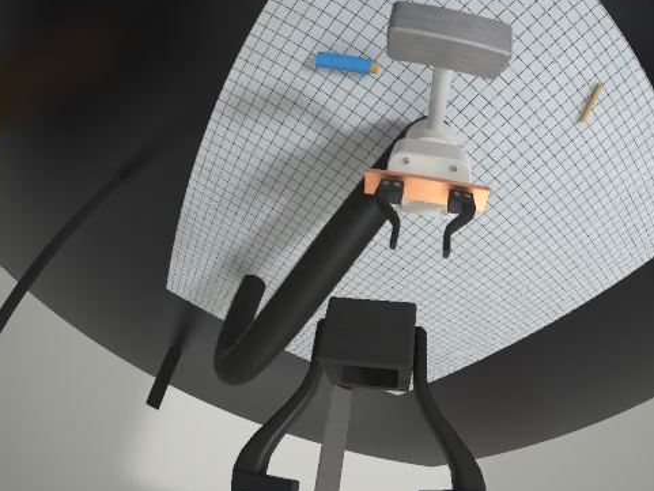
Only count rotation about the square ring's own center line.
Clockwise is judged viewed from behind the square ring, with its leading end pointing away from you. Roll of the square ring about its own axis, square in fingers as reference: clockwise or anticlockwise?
Anticlockwise
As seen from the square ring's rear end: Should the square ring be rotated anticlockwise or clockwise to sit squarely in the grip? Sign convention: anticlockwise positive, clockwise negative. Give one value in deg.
-6
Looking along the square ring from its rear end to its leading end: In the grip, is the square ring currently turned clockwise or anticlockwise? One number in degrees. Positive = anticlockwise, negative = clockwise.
6
